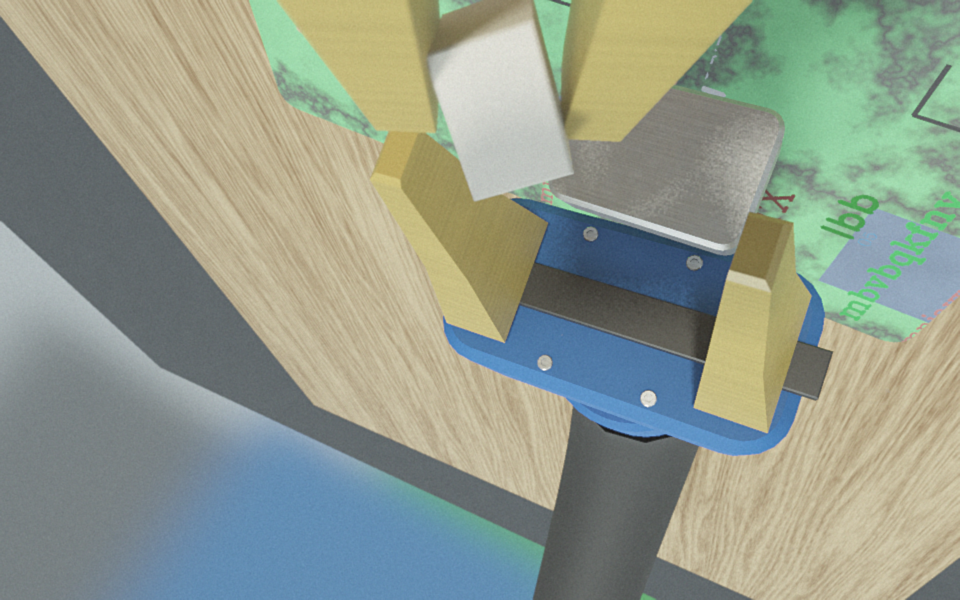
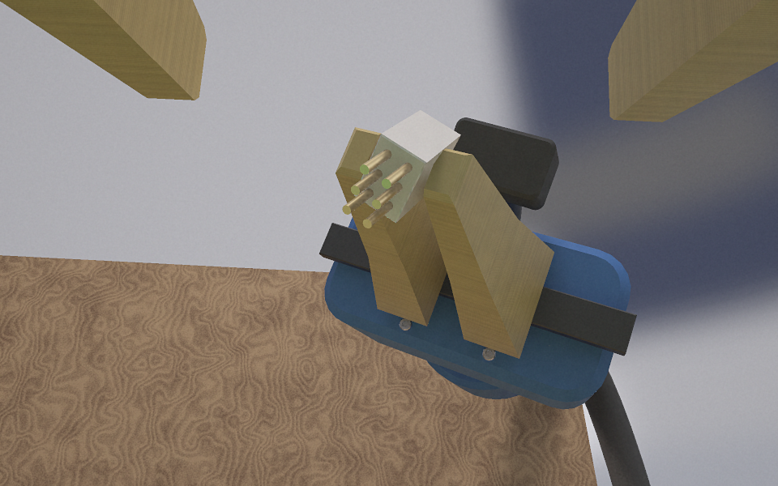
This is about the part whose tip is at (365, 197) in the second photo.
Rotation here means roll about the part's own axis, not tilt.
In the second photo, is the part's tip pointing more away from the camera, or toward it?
Toward
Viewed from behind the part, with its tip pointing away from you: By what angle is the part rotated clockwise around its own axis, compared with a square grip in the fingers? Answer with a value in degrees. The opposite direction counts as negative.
-20
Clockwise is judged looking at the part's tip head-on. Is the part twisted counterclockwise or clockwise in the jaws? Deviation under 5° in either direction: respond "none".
Clockwise
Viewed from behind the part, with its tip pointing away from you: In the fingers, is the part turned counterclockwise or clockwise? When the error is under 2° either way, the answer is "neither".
Counterclockwise
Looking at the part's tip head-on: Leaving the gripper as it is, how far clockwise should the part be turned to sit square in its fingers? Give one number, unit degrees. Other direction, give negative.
-20
